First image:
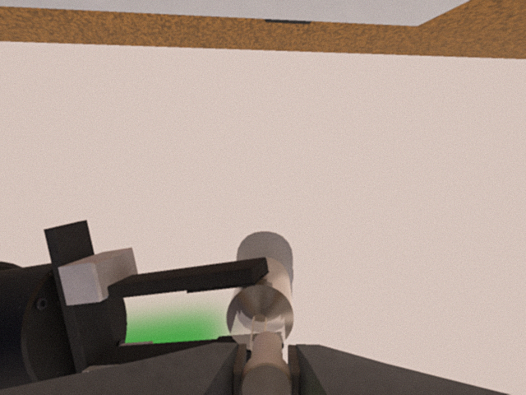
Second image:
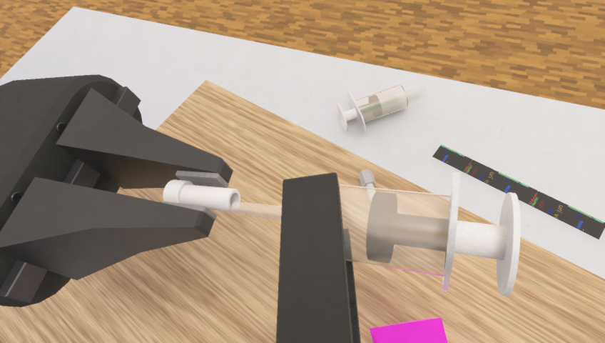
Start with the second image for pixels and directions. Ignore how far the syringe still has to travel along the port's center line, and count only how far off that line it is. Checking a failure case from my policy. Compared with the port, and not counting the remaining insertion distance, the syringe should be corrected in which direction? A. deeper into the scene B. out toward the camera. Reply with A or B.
A
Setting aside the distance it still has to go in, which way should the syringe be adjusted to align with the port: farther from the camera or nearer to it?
Farther
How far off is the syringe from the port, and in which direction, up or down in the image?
3 mm down
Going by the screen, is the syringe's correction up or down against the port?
The correction is up on the screen.
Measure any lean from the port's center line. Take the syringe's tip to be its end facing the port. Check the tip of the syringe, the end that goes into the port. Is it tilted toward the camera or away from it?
Toward the camera
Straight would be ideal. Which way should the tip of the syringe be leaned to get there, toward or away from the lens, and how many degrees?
Away from the lens, 5°
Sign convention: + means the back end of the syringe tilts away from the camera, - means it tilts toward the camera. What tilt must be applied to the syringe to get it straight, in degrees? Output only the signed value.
-5
